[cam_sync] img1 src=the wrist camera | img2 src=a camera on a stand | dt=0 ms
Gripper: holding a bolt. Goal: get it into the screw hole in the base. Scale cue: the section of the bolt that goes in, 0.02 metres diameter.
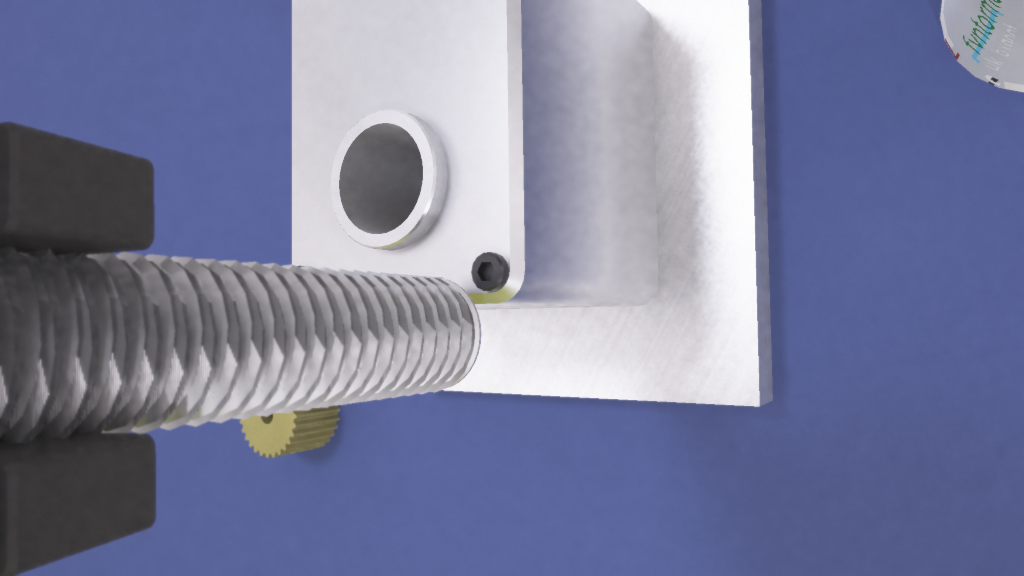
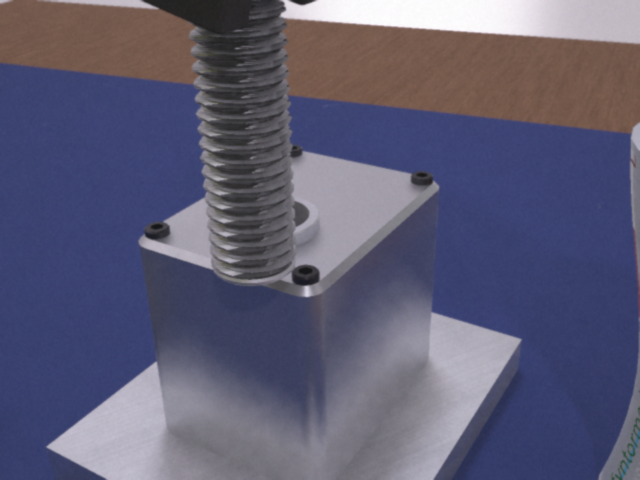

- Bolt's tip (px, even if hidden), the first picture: [437, 333]
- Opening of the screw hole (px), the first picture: [379, 178]
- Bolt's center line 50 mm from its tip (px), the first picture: [168, 341]
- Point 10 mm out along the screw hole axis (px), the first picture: [341, 169]
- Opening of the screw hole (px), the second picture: [270, 214]
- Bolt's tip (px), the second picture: [254, 265]
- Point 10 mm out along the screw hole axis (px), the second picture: [268, 180]
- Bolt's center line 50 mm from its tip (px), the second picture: [239, 49]
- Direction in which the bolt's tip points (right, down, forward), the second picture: [0.02, 0.88, 0.47]
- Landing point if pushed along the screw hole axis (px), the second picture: [255, 277]
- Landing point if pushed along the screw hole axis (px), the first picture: [448, 333]
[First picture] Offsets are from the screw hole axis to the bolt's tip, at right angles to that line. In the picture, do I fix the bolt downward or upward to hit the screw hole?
Fix it upward in the picture.
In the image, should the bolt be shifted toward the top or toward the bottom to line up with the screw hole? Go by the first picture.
Toward the top
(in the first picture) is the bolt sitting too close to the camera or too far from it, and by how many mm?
too close to the camera, 19.9 mm
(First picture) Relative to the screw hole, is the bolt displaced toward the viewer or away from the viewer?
Toward the viewer
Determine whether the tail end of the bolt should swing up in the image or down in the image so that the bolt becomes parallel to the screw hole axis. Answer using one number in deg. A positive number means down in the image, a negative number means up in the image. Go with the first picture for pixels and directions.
0
